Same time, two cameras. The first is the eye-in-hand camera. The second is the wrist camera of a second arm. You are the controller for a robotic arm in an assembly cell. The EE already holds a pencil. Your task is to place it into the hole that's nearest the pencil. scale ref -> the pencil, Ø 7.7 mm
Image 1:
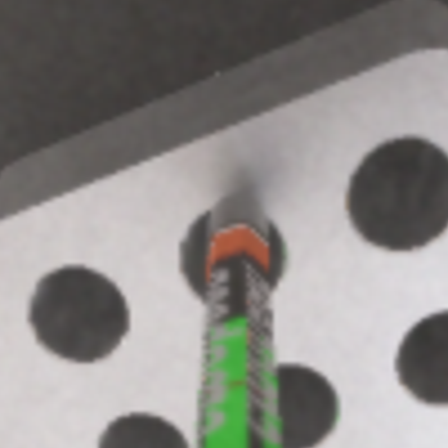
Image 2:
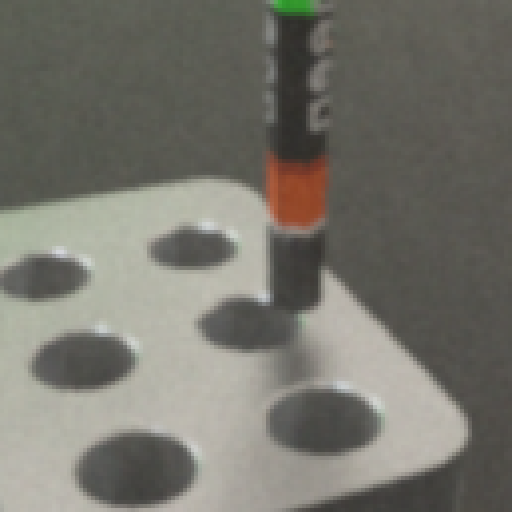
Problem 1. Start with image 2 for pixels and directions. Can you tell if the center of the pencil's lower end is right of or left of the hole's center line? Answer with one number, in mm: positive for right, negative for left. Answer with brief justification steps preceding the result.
Leading end at (295, 302), hole at (249, 321)
Gap along the axis ≈ 3.5 mm
Pushed straight in, it lands at (295, 324)
Its miss has a component of 45.2 px right
Scale that way ≈ 7.29 px/mm
Offset = 45.2 / 7.29 = 6.2 mm
=> +6.2
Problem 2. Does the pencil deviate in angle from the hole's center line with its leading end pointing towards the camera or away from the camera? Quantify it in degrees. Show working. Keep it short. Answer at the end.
Leading end at (295, 302)
30 mm back along its center line: (298, 101)
If it were straight, that would be at (297, 94)
The difference has a component of 6.3 px towards the camera
At about 2.9 px/mm, that's 6.3 / 2.9 = 2.2 mm
Its tail end leans asin(2.2 / 30) = 4° that way, so its leading end points away from the camera
=> Away, 4°
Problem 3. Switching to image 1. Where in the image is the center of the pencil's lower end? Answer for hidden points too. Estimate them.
(237, 221)
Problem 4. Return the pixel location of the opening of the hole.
(233, 260)
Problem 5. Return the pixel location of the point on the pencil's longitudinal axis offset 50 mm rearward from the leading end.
(236, 384)
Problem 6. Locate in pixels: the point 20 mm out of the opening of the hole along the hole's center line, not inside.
(220, 314)
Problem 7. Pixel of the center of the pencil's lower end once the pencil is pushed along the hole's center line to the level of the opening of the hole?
(239, 213)
